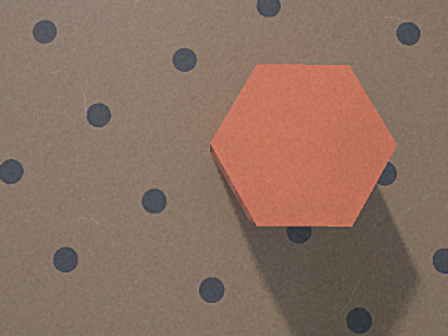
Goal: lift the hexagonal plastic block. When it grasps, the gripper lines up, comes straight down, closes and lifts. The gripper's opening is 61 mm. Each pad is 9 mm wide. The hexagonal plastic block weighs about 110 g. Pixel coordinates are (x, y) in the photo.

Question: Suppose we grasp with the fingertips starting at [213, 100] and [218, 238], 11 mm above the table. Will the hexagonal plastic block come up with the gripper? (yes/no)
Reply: no
